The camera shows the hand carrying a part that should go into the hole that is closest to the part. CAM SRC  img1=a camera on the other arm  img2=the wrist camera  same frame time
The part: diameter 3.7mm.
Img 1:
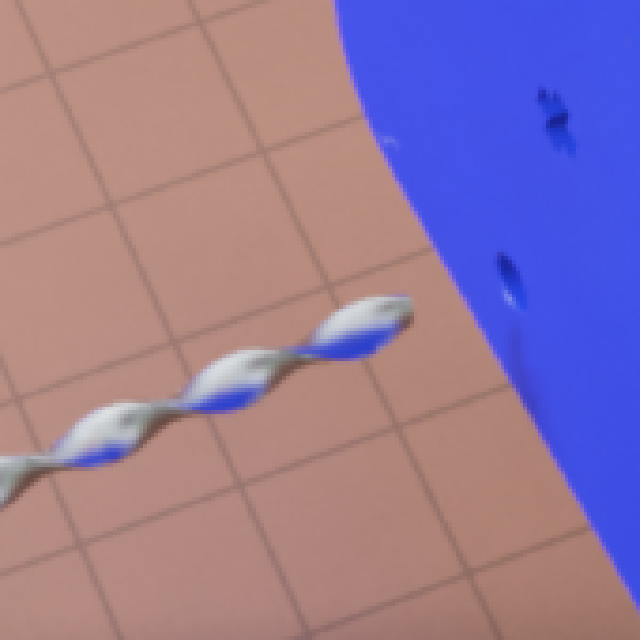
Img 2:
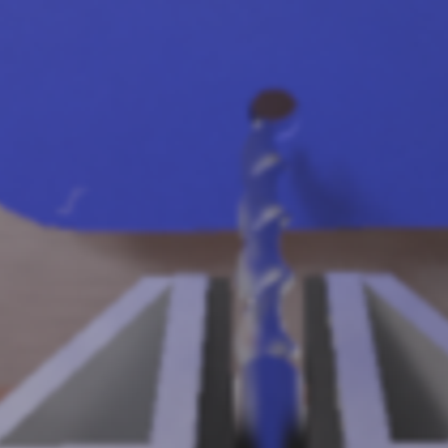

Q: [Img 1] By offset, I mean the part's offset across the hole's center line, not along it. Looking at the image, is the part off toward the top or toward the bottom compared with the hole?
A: It's off toward the top of the image.
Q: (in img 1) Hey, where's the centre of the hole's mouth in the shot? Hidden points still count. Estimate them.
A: (511, 282)
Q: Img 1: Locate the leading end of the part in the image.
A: (408, 310)
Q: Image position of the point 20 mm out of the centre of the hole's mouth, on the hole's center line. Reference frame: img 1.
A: (242, 394)
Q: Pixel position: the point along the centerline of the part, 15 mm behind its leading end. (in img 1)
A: (204, 396)
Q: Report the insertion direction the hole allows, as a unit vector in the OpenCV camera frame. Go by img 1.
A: [0.91, -0.38, 0.16]
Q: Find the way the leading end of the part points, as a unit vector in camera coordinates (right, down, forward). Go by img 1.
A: [0.91, -0.39, 0.14]
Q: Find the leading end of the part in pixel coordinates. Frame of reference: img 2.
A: (264, 142)
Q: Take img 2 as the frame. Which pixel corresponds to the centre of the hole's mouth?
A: (274, 113)
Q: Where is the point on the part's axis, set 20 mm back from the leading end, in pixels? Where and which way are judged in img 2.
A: (266, 256)
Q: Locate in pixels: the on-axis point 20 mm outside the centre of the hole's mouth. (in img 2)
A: (278, 210)
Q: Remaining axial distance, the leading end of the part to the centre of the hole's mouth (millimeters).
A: 7 mm
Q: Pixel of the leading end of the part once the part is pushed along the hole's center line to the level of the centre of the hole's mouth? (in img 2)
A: (263, 110)
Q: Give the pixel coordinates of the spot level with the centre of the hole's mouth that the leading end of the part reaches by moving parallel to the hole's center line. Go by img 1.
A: (505, 270)
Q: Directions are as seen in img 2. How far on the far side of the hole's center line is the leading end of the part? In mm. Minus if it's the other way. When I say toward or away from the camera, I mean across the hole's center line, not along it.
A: 0
